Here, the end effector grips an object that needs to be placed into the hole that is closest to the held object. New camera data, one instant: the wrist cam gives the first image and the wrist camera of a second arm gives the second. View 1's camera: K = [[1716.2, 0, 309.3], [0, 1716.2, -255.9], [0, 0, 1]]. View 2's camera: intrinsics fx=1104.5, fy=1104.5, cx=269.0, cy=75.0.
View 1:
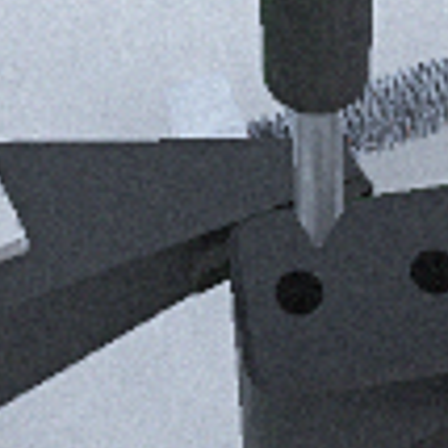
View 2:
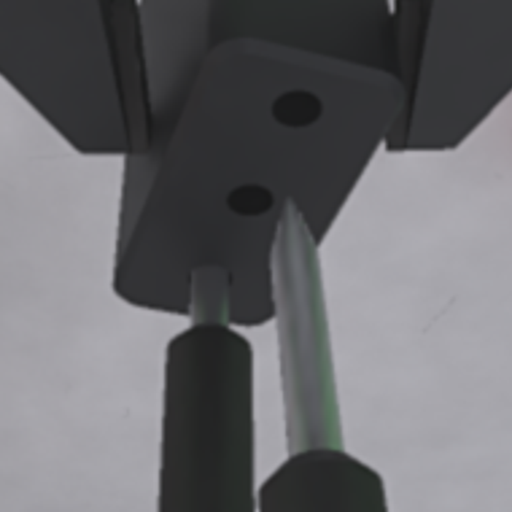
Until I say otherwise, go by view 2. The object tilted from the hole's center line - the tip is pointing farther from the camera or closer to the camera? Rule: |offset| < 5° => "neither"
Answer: neither
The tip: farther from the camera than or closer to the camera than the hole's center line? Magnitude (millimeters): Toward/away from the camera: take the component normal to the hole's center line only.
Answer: farther, 1.7 mm
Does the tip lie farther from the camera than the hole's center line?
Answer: yes
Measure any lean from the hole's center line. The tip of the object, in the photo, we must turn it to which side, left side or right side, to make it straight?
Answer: right
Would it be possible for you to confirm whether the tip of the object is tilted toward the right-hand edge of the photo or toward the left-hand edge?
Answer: It is tilted toward the left-hand edge.
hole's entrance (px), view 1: (298, 292)
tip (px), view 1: (318, 245)
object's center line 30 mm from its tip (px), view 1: (316, 76)
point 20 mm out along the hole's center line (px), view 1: (297, 201)
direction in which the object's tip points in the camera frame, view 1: [0.01, 0.74, 0.68]
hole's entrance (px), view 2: (297, 109)
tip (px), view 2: (288, 199)
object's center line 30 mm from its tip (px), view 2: (319, 478)
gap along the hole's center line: 11.4 mm
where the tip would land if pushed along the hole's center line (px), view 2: (284, 120)
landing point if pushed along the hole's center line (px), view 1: (318, 295)
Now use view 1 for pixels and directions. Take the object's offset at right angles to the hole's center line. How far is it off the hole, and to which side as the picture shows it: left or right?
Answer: 2.2 mm to the right
